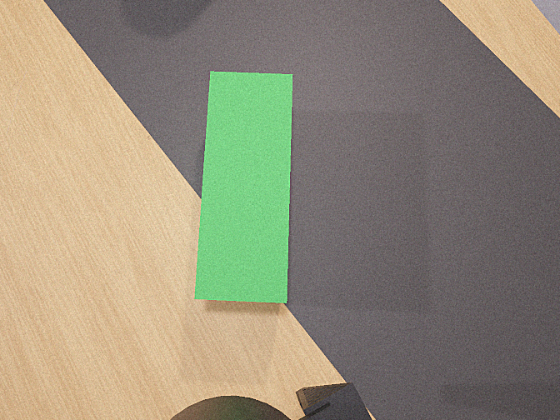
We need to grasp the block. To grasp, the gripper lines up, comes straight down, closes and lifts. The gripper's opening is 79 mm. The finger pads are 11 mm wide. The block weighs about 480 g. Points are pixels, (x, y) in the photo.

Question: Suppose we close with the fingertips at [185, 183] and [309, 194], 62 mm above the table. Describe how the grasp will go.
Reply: It's held firmly, and lifts cleanly.
